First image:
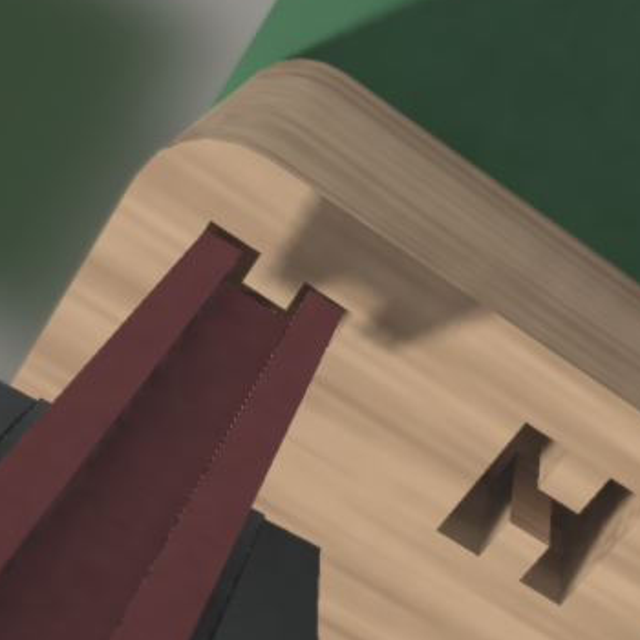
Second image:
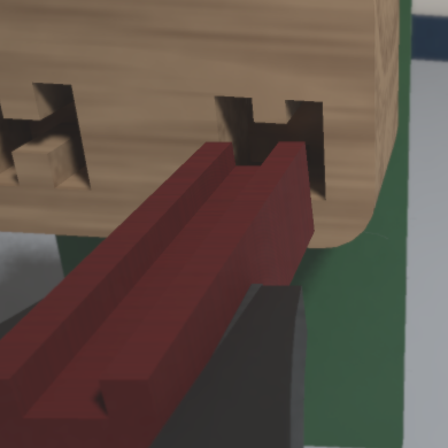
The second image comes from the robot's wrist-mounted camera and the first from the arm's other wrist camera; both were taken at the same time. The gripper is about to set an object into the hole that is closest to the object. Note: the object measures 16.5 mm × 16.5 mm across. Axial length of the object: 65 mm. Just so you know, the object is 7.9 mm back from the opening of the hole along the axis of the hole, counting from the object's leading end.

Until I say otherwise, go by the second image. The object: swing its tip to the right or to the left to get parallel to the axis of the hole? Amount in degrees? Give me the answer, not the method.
0 degrees
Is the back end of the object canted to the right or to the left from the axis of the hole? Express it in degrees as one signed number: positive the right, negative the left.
0
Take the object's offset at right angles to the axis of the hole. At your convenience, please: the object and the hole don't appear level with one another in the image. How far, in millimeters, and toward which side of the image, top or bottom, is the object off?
Toward the bottom, 4.1 mm
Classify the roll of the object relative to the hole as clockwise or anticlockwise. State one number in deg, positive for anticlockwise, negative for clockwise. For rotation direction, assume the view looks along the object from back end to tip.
+3
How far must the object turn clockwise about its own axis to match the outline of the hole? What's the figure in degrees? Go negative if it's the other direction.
+3
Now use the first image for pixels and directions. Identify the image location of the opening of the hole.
(242, 327)
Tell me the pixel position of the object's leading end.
(241, 329)
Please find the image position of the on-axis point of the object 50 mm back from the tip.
(55, 616)
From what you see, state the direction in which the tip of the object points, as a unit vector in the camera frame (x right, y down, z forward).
[0.00, -0.45, 0.89]
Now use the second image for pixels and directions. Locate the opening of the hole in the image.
(271, 149)
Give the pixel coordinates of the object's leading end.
(261, 187)
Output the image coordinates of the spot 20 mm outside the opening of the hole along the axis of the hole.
(239, 193)
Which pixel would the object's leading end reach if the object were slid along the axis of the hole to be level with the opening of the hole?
(273, 171)
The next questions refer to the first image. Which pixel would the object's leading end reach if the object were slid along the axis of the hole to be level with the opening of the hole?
(260, 302)
